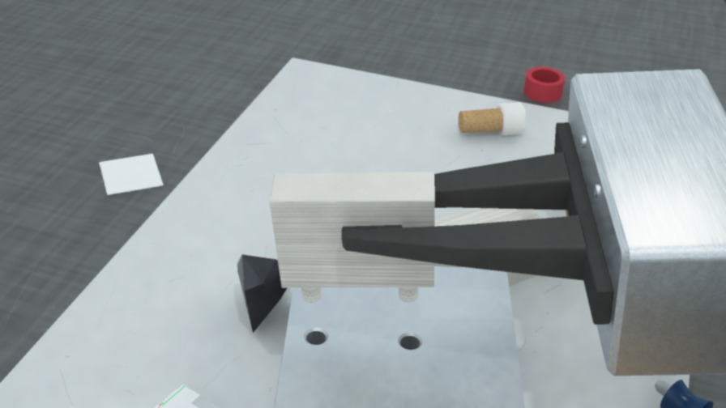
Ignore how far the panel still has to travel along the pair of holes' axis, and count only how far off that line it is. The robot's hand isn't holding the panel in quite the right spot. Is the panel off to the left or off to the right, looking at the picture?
It's off to the left.
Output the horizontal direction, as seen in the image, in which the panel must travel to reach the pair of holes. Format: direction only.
right
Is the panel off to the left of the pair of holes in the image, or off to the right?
It's off to the left.
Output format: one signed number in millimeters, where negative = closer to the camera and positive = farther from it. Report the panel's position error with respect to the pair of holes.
2.7
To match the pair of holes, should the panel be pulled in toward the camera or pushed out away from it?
Pulled in
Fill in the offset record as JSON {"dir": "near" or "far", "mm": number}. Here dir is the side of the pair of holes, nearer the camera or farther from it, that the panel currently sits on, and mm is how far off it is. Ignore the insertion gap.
{"dir": "far", "mm": 2.7}
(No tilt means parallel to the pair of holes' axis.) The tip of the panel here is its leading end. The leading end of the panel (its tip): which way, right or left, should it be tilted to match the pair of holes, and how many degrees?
Left, 4.3°
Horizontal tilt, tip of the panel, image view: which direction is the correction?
Left
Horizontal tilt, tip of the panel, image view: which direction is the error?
Right
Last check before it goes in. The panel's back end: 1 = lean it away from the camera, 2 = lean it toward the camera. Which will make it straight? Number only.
1
